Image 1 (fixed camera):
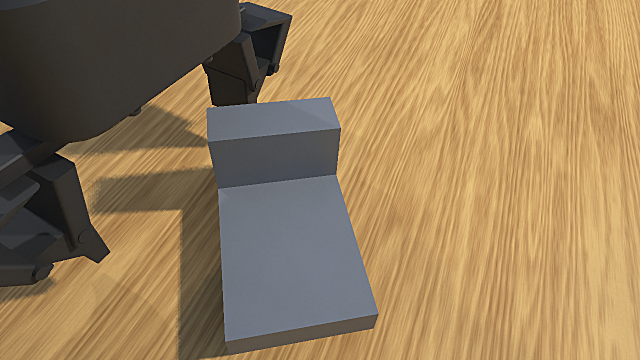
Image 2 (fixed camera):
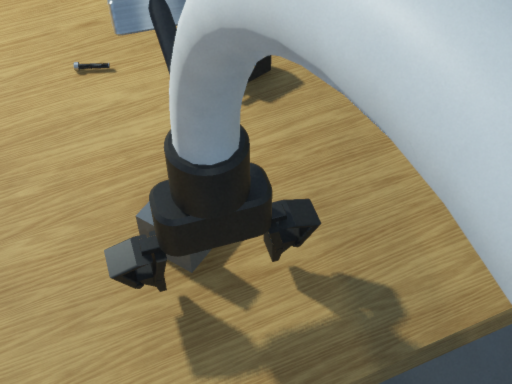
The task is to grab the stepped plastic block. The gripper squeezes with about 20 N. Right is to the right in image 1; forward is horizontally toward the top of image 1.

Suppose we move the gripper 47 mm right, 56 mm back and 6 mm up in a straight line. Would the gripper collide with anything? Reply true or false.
true
